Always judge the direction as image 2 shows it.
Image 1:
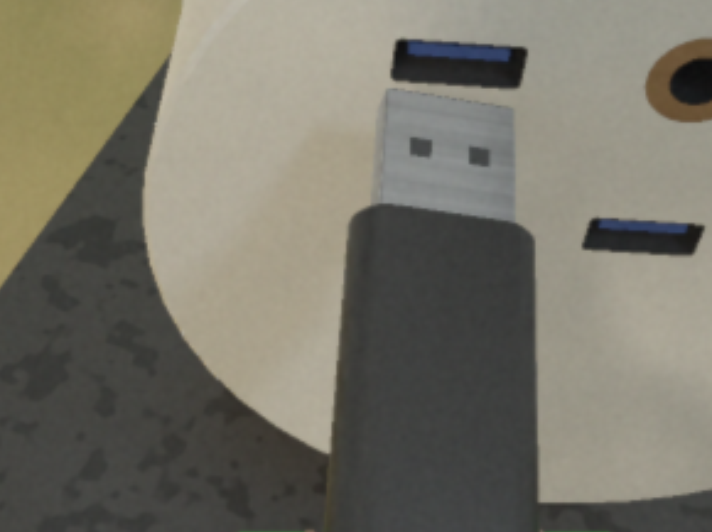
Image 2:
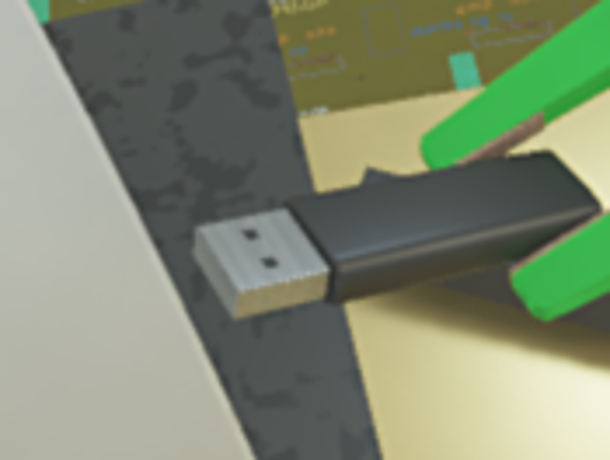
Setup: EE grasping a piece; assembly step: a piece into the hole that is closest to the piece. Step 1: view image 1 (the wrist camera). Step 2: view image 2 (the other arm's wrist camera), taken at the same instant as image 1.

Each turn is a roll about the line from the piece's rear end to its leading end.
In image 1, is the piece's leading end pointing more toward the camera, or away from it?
Away
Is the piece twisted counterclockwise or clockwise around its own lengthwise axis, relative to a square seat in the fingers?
Counterclockwise
